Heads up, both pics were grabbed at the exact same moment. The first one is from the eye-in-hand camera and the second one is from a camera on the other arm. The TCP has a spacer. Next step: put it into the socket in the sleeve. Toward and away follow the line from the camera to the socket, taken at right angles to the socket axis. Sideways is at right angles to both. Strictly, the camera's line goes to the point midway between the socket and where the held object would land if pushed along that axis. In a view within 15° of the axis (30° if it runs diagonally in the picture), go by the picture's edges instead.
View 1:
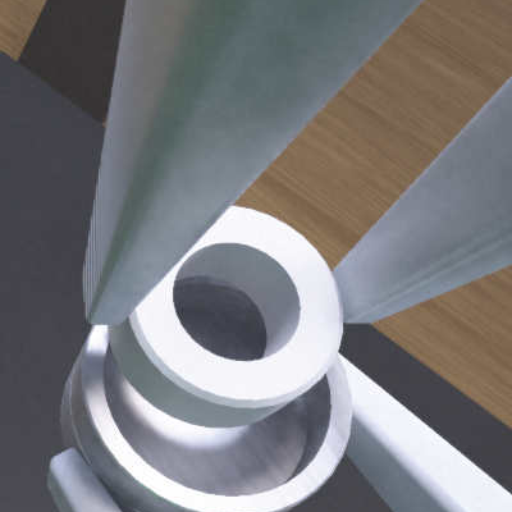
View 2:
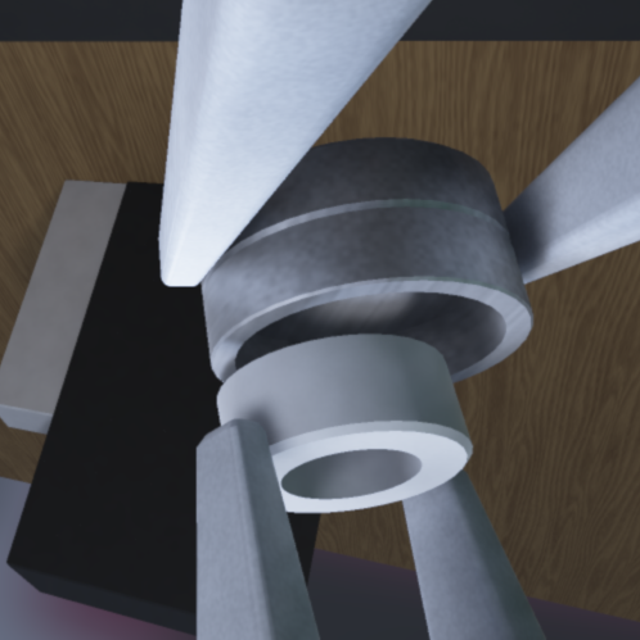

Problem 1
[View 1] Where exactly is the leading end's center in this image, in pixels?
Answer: (207,330)

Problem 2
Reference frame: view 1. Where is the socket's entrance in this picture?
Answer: (216,384)

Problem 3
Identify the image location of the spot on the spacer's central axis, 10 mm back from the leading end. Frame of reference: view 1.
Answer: (226,310)

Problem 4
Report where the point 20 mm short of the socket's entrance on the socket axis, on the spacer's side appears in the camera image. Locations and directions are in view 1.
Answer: (255,339)

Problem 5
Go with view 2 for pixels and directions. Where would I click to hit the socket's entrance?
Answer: (365,350)

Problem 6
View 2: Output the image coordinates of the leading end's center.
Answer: (328,387)

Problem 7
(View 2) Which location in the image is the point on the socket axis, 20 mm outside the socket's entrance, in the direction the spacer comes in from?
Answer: (392,479)

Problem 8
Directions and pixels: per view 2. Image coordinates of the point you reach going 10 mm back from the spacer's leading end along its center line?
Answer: (343,446)

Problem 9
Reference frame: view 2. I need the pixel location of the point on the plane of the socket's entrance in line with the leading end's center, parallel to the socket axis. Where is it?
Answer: (326,372)

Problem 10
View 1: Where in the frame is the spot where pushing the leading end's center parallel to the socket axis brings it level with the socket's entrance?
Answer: (203,335)

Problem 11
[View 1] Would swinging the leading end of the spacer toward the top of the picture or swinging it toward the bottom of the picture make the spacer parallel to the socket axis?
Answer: Down

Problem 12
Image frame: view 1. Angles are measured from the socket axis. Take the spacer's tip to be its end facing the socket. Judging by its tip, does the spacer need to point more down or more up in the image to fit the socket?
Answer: down

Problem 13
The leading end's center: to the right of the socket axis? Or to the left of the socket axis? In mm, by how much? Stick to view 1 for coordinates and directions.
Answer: 0.9 mm left

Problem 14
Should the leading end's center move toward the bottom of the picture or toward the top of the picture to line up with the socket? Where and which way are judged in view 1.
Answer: Down

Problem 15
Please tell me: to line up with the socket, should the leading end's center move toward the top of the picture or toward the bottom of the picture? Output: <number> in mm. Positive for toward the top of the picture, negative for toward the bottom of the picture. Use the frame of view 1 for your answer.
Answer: -9.1
